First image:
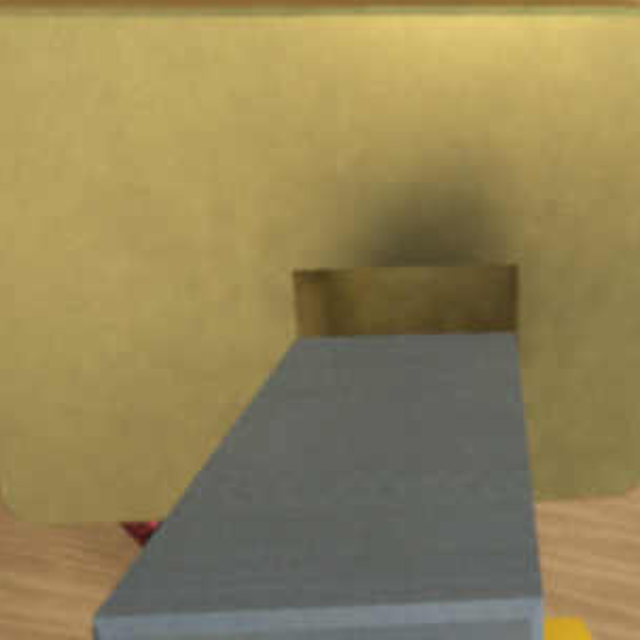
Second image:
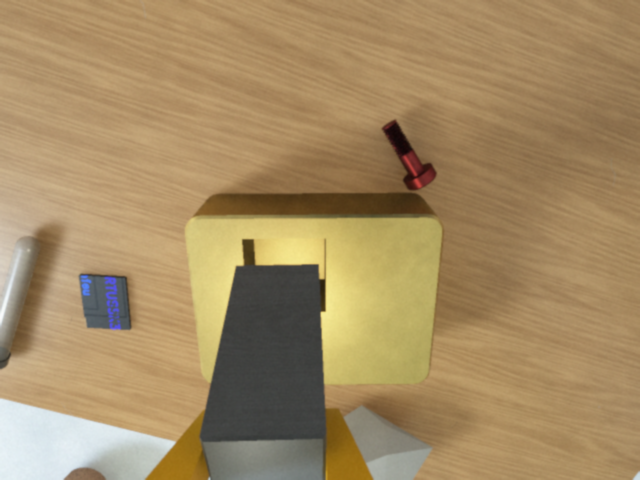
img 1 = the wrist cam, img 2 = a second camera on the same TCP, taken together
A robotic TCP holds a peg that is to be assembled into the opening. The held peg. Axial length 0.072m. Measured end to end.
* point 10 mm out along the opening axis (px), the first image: (406, 400)
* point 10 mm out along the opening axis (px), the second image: (283, 287)
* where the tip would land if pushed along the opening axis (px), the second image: (283, 274)
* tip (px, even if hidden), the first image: (409, 439)
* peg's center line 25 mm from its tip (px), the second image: (276, 341)
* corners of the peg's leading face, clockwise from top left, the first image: (304, 342), (509, 337), (511, 533), (309, 541)
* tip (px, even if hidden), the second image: (279, 294)
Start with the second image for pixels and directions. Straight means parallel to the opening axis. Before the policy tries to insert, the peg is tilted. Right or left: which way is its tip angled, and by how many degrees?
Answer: Left, 3 degrees
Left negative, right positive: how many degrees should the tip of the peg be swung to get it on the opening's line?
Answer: 3°
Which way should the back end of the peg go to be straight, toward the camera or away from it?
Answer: Toward the camera, by 12°.
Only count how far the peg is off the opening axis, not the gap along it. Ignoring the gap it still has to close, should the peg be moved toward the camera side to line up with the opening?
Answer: No
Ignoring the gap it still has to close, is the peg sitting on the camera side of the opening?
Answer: Yes
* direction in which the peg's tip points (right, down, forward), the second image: [-0.03, -0.55, 0.83]
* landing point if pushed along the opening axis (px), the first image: (415, 372)
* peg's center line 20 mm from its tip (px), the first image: (396, 499)
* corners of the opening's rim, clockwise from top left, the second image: (241, 238), (325, 238), (325, 311), (247, 312)
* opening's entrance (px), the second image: (285, 276)
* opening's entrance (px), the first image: (409, 367)
